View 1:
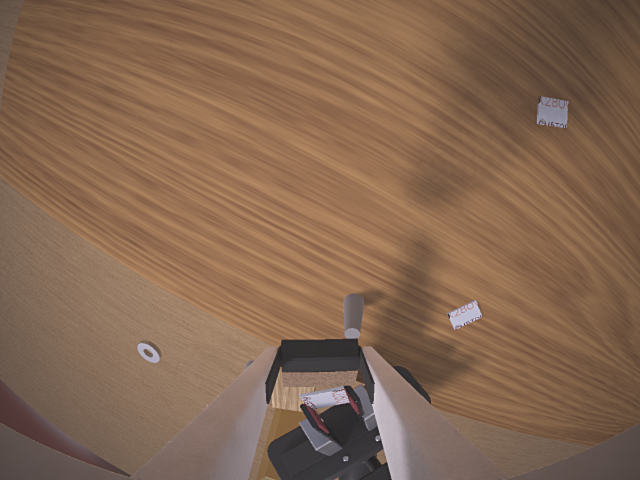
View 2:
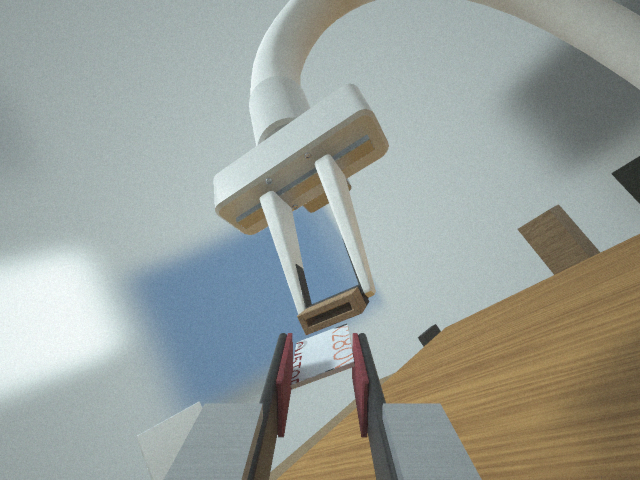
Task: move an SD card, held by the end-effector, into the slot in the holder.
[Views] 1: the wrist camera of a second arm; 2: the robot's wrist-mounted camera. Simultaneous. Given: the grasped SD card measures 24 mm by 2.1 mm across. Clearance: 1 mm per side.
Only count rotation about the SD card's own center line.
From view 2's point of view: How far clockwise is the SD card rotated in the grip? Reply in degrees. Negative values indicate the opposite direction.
-22

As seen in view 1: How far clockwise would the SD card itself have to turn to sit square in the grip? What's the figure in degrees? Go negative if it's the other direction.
-22

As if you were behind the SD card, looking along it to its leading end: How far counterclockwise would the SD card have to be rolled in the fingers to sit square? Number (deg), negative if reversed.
-22

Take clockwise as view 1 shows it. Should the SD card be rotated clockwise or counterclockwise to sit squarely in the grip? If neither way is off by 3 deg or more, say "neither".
Counterclockwise
